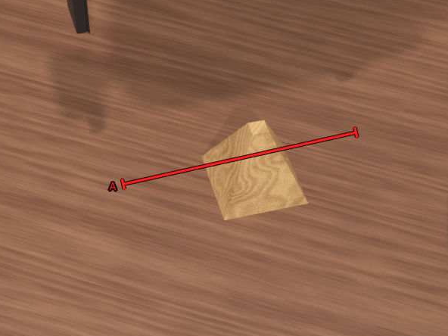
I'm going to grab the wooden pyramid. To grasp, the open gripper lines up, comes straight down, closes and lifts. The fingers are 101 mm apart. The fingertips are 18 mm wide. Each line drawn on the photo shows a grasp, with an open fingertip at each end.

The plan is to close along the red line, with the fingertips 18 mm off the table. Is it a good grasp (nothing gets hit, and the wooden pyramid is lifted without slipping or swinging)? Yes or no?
Yes
